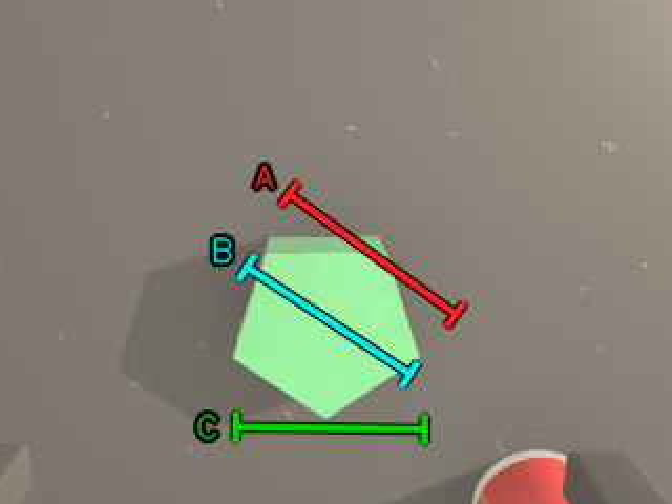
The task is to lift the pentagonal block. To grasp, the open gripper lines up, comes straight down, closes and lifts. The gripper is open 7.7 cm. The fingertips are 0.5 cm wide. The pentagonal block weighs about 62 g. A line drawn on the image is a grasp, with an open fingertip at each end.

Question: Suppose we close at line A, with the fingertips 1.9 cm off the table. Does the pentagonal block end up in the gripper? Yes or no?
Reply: No
